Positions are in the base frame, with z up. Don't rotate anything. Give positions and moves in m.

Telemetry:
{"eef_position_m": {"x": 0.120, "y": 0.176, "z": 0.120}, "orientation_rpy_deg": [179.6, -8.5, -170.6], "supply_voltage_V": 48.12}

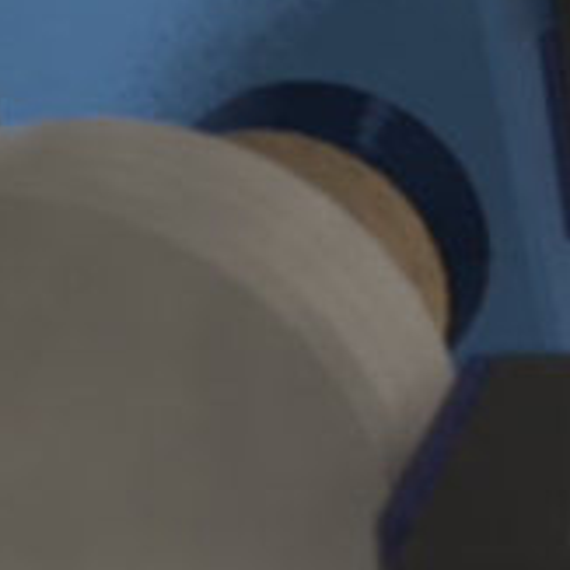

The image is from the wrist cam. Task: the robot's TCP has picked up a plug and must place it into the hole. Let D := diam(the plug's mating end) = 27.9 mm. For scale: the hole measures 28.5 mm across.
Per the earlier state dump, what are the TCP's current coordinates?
{"x": 0.120, "y": 0.176, "z": 0.120}
